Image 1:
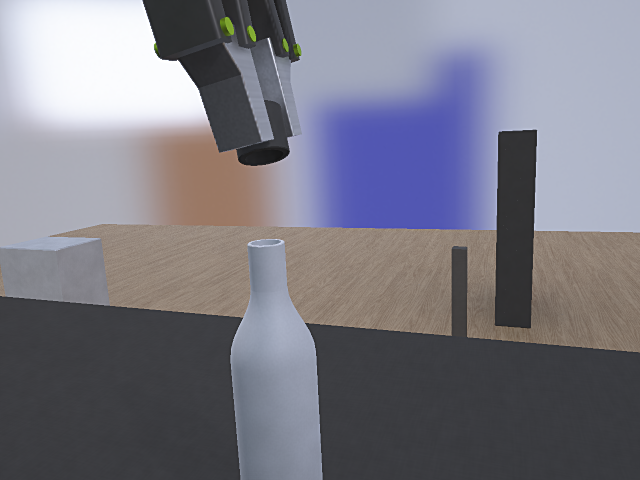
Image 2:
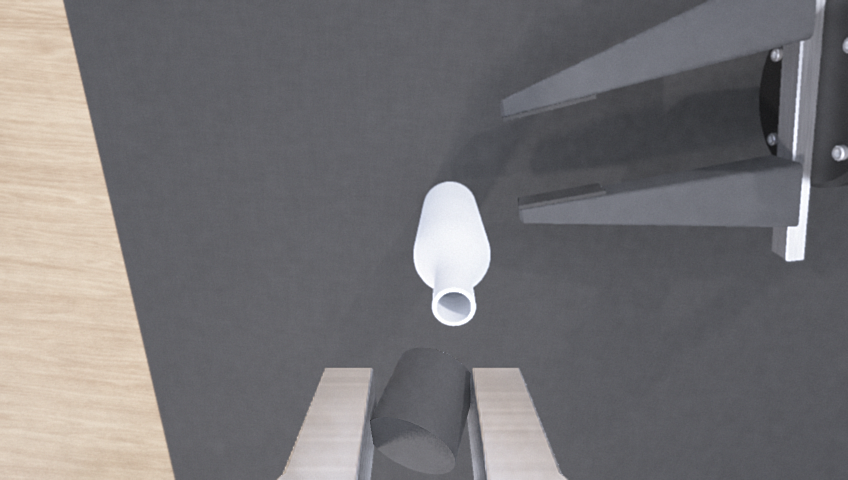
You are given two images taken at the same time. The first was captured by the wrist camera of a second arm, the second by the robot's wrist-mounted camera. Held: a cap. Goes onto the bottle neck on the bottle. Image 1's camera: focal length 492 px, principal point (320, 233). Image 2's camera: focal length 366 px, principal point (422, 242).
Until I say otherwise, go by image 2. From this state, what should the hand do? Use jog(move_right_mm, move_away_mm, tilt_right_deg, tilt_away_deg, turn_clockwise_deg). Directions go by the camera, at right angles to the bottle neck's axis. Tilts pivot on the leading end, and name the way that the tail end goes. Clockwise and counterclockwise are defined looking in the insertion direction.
jog(4.6, -0.2, 16, -14, 0)
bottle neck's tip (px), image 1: (265, 242)
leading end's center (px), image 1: (264, 157)
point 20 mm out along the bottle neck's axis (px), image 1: (261, 182)
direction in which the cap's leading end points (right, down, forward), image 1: [0.20, 0.97, -0.16]
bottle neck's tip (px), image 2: (453, 307)
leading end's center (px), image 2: (435, 374)
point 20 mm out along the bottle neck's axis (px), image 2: (455, 350)
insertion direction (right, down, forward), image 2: [0.06, -0.35, 0.94]
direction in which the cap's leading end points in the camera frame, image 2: [0.33, -0.54, 0.77]
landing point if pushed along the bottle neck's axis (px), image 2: (438, 307)
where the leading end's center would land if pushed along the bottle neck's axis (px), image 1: (269, 239)
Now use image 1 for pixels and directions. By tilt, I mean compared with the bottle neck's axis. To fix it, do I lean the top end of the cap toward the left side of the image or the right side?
Right side
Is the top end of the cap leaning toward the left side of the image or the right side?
Left side
